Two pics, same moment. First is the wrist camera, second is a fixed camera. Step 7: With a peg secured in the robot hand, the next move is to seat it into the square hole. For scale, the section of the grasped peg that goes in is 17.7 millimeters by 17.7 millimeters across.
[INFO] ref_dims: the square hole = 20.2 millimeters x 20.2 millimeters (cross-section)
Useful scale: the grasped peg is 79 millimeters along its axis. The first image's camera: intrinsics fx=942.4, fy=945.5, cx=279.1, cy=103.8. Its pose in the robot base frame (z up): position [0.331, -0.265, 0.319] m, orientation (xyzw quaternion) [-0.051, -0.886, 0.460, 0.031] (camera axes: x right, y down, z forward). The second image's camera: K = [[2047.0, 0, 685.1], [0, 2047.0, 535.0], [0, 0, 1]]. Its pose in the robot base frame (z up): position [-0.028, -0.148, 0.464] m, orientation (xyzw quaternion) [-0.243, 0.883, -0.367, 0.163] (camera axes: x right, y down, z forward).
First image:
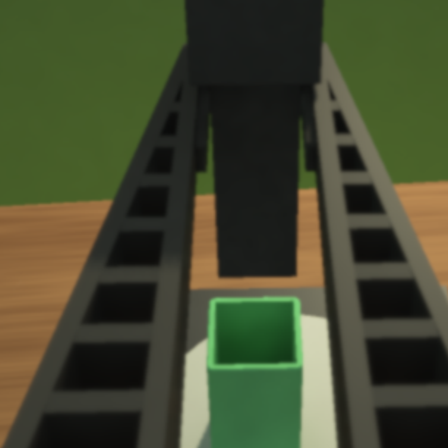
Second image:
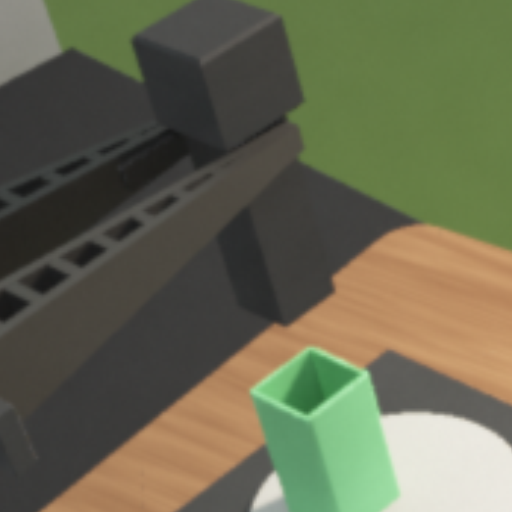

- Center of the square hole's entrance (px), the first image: (254, 331)
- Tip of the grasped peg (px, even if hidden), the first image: (257, 253)
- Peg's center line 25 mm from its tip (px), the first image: (256, 169)
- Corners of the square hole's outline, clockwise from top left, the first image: (215, 301), (293, 300), (297, 363), (212, 365)
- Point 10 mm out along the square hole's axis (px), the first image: (254, 303)
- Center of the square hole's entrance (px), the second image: (308, 382)
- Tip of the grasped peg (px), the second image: (288, 301)
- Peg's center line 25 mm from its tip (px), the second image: (263, 220)
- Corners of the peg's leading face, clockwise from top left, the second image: (244, 308), (289, 276), (331, 295), (286, 328)
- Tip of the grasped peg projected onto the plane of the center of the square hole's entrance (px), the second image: (312, 382)
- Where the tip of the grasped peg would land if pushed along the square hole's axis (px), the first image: (257, 330)

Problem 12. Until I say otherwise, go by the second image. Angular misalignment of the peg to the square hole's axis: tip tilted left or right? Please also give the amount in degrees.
0.0°

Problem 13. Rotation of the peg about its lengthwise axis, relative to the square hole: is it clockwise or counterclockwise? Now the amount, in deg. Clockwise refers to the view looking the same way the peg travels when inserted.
0.0°

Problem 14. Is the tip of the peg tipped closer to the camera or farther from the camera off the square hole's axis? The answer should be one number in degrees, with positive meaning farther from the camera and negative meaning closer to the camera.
-0.1

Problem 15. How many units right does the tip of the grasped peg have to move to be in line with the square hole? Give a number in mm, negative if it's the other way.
-0.9

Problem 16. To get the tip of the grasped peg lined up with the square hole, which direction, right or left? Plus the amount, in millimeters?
0.9 mm left
